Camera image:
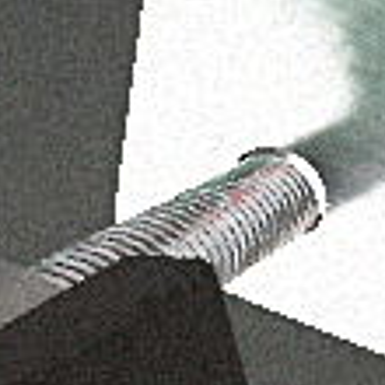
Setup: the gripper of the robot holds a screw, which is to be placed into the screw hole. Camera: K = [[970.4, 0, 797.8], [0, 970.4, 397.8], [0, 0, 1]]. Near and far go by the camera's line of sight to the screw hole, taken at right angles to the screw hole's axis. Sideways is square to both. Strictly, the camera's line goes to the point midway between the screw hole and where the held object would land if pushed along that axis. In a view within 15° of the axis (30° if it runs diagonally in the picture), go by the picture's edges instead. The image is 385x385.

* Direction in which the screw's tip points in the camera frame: [0.04, -0.48, 0.88]
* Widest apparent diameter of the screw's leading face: 92 px
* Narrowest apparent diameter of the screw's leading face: 70 px
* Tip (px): (278, 196)
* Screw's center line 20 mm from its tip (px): (194, 244)
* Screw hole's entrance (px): (278, 193)
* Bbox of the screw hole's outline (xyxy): [231, 146, 326, 237]
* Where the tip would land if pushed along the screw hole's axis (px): (283, 192)
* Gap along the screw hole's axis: 1.6 mm
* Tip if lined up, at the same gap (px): (273, 196)
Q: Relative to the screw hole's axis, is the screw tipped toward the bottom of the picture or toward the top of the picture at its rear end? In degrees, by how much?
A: Up, 1°
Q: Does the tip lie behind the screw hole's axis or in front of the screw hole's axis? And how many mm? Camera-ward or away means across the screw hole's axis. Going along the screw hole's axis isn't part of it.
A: In front, 0.6 mm
